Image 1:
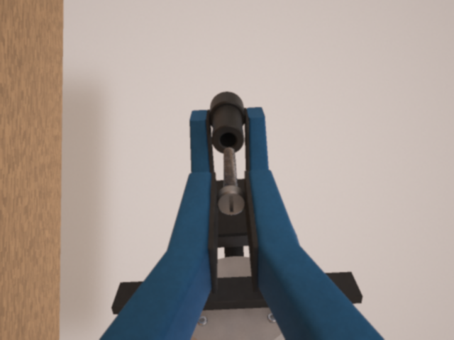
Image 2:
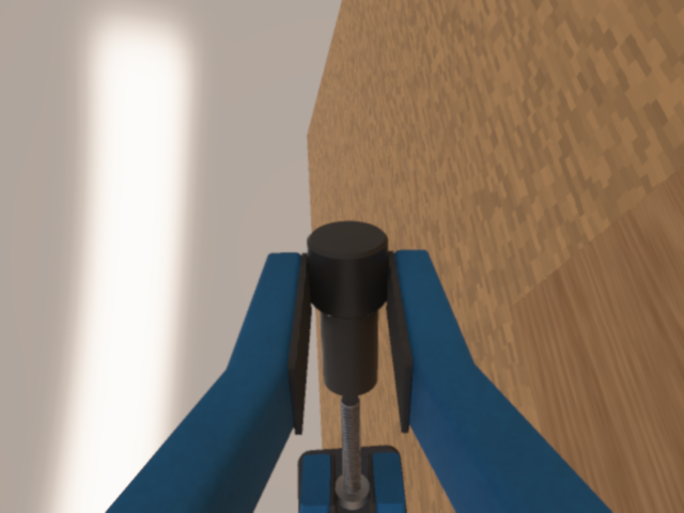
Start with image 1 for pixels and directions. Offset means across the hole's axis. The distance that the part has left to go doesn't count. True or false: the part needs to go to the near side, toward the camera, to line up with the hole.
True

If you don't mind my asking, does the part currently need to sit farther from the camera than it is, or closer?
closer

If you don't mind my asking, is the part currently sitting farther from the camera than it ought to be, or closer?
farther
